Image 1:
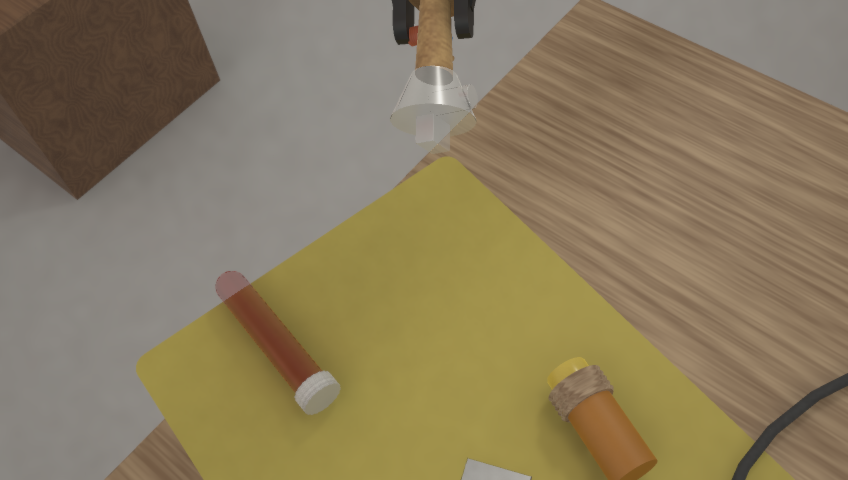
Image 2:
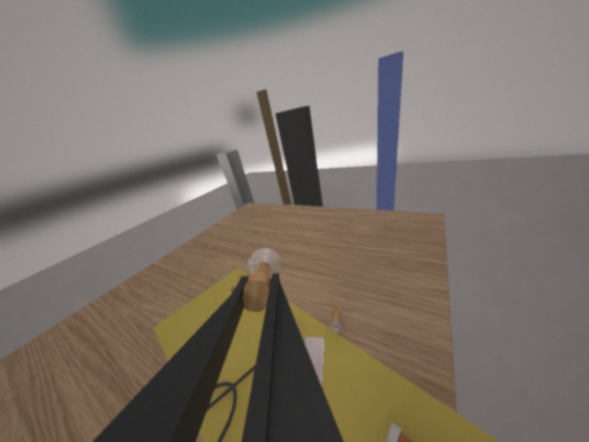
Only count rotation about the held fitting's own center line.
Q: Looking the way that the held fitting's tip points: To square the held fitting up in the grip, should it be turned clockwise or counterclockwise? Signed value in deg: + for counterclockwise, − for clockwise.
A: 16
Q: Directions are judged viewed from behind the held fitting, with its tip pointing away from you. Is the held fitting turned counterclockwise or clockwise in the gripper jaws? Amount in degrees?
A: Clockwise, 16°
